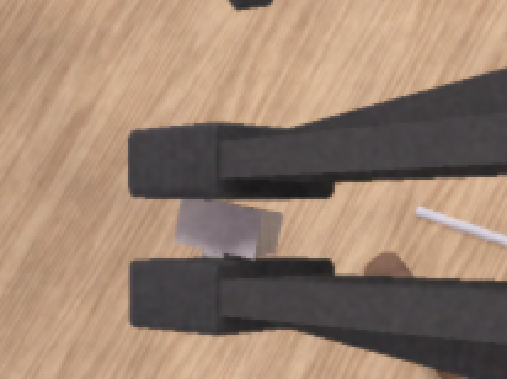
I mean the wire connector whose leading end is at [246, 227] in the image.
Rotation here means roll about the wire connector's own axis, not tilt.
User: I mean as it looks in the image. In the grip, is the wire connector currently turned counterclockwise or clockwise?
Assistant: Clockwise
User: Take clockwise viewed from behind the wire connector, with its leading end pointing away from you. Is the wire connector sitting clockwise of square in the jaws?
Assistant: Yes
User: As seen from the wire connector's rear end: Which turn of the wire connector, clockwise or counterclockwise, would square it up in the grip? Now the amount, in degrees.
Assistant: Counterclockwise, 11°
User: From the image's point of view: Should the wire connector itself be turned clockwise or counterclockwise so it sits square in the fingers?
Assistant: Counterclockwise
